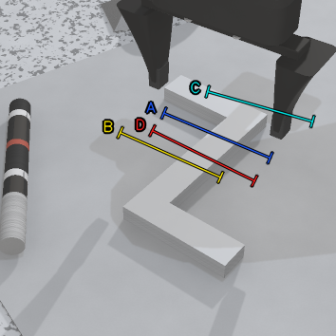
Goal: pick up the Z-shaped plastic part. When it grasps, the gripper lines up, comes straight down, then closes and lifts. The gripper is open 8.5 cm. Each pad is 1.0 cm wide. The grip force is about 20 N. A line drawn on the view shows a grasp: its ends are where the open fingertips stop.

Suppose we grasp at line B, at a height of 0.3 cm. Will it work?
Yes
